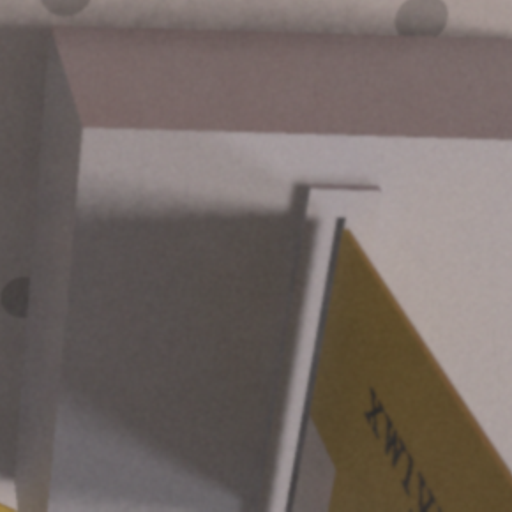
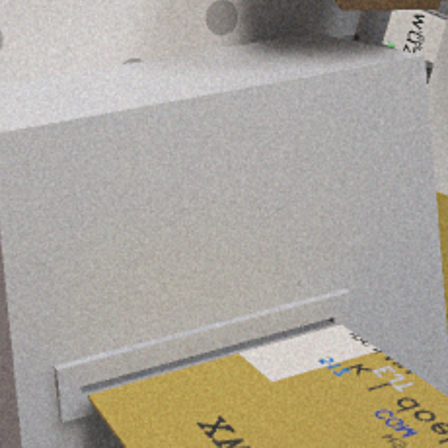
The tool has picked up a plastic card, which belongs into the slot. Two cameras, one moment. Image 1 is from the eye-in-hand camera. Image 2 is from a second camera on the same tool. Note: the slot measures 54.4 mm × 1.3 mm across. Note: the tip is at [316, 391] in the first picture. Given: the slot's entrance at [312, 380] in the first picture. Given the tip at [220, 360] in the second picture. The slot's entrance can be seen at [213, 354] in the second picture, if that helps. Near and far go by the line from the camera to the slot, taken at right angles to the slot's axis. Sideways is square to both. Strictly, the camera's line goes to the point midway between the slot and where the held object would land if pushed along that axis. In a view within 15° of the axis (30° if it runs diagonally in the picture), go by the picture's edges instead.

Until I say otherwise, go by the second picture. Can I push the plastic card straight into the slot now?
Yes. It's lined up and straight, so push it straight in.
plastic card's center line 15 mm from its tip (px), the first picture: [352, 465]
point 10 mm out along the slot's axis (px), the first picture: [335, 427]
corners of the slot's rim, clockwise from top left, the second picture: [85, 385], [329, 318], [330, 325], [86, 392]
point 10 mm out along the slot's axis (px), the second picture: [241, 379]
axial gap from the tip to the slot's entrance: 2 mm
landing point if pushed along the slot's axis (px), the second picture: [214, 354]
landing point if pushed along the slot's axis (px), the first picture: [311, 381]
